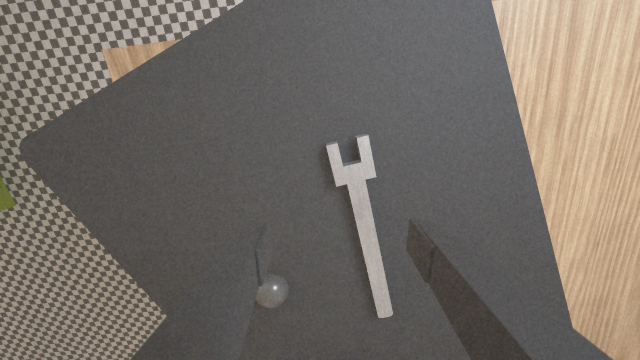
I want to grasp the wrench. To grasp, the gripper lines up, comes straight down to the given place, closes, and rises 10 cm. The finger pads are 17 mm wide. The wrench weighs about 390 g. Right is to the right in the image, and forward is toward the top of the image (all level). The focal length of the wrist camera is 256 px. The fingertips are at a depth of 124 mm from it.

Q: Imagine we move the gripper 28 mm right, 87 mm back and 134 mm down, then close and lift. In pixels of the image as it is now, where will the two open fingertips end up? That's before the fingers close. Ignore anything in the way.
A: (322, 241) and (383, 240)

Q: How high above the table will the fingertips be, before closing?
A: 7 mm

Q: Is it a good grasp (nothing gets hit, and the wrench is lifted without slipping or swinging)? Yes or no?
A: Yes

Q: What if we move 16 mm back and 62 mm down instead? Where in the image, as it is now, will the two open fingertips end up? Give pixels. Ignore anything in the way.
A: (286, 211) and (376, 209)

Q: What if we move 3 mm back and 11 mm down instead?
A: (275, 230) and (399, 228)
